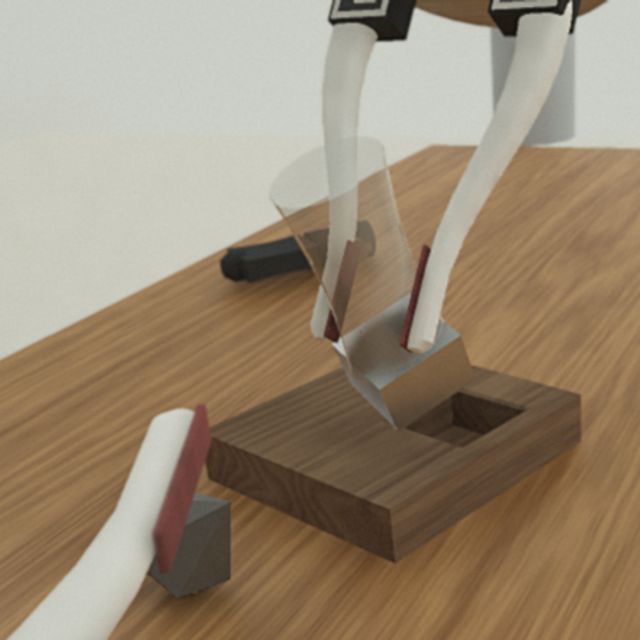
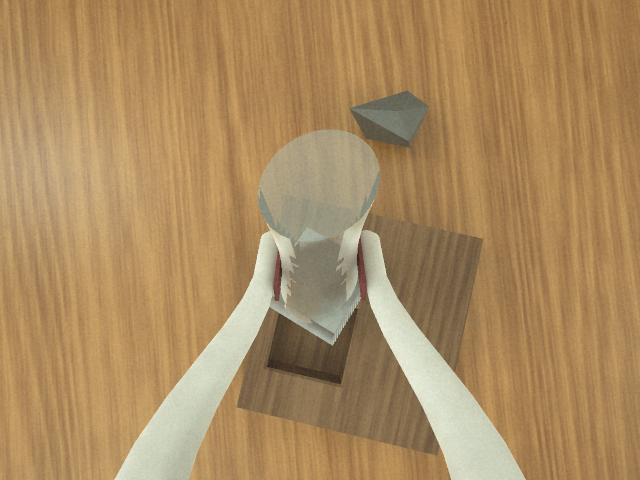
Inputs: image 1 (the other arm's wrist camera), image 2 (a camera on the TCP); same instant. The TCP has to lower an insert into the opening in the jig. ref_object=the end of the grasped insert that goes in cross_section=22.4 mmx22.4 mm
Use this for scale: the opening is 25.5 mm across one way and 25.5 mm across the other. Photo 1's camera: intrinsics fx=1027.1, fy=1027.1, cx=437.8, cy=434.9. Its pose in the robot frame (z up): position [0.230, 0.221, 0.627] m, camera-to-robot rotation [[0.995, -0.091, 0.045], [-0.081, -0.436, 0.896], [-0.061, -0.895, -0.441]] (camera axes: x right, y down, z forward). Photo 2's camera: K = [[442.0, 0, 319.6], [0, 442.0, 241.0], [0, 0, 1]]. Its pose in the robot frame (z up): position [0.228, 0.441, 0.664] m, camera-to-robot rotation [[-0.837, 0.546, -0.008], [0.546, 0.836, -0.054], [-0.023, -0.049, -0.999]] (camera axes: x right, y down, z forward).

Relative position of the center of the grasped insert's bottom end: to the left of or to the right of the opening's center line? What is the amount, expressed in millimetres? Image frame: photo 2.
2.9 mm right
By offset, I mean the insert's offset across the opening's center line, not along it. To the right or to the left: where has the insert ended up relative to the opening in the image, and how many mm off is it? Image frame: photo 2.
To the right, 2.9 mm
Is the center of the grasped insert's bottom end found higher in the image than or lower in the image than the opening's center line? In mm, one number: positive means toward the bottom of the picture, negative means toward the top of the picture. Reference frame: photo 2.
-15.1
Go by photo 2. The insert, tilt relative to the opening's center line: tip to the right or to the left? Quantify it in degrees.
1 deg left
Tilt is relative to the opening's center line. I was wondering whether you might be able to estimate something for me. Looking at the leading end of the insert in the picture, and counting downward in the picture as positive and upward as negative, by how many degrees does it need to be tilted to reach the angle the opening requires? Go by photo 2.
-23°
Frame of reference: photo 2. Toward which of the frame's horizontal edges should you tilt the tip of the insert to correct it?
Toward the top edge
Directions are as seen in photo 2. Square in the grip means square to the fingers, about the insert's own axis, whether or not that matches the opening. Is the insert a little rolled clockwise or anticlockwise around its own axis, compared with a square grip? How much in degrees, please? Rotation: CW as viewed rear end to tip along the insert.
32 deg clockwise
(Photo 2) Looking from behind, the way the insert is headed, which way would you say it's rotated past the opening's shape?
Clockwise.
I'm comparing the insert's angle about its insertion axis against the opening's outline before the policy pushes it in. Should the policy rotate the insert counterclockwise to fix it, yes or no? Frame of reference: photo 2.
Yes.
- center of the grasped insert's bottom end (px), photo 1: (413, 384)
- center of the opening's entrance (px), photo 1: (456, 414)
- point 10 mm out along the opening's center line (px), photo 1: (454, 378)
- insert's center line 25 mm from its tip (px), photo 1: (381, 305)
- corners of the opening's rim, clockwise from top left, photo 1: (385, 420), (450, 386), (526, 408), (462, 445)
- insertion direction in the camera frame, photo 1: [0.06, 0.90, 0.44]
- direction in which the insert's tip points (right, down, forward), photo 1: [0.26, 0.66, 0.70]
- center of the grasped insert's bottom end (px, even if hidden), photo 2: (319, 295)
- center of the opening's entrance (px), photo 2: (312, 338)
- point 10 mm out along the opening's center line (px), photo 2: (310, 343)
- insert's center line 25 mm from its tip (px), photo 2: (319, 261)
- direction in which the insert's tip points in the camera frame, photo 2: [0.00, 0.44, 0.90]
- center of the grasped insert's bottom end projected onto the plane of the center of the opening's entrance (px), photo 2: (320, 292)
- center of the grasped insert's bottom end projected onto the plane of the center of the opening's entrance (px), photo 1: (417, 437)
